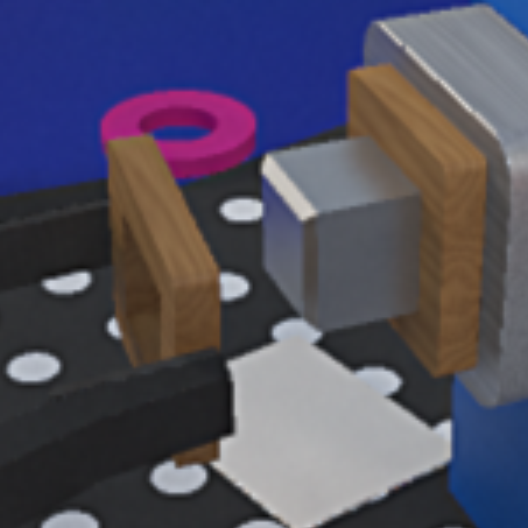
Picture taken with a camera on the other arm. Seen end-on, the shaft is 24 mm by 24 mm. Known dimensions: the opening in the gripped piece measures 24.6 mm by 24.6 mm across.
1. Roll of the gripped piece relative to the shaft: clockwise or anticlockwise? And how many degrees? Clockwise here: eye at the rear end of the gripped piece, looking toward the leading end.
clockwise, 8°
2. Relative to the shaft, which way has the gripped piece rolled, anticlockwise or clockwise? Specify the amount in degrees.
clockwise, 8°
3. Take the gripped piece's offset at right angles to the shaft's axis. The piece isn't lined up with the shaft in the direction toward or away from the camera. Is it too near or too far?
Too far
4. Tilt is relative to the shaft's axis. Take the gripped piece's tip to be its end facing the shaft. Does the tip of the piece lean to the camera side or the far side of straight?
It leans to the camera side, by 2°.
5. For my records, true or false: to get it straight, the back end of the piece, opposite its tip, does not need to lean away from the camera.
True
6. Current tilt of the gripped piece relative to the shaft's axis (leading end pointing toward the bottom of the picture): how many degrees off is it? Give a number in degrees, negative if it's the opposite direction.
1
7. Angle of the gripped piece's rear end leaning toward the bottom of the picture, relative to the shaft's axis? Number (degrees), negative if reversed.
-1
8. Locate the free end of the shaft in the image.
[282, 245]
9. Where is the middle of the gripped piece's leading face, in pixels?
[185, 298]
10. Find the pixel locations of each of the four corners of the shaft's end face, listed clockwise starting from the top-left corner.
[261, 170], [302, 220], [303, 320], [264, 267]
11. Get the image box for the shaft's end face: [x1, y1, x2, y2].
[261, 170, 303, 320]
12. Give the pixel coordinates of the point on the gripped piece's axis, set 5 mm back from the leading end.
[158, 303]
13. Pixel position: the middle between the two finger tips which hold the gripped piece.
[178, 299]
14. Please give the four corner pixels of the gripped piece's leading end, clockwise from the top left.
[150, 129], [221, 274], [221, 465], [155, 317]
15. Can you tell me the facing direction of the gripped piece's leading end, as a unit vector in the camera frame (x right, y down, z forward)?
[0.93, -0.21, 0.29]
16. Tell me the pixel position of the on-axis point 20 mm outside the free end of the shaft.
[176, 266]
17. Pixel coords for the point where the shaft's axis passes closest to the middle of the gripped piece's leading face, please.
[184, 264]
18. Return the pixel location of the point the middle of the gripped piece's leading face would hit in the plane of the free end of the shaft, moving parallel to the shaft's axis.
[282, 278]
